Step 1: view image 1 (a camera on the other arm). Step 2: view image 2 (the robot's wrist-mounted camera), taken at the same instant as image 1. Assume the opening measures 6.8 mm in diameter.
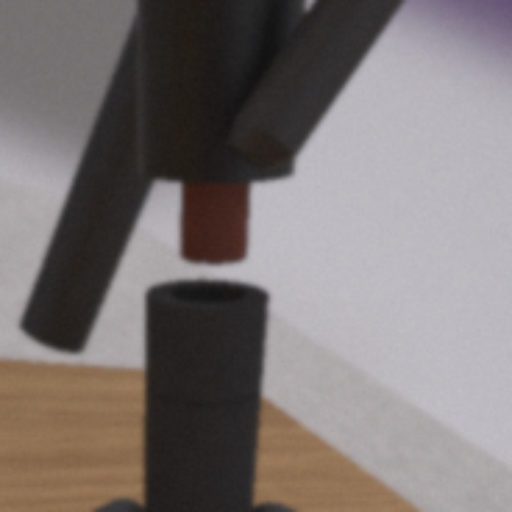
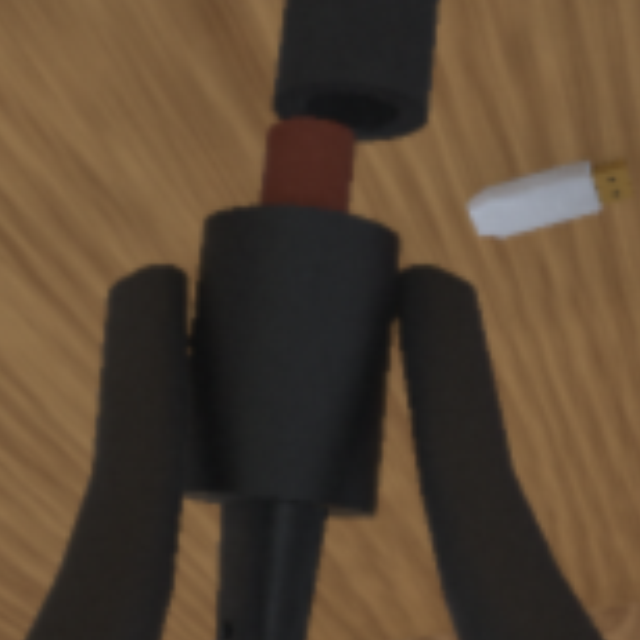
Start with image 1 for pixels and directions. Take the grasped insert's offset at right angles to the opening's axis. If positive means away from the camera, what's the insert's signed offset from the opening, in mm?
+3.1 mm
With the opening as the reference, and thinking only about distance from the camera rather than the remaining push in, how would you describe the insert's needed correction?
Closer to the camera
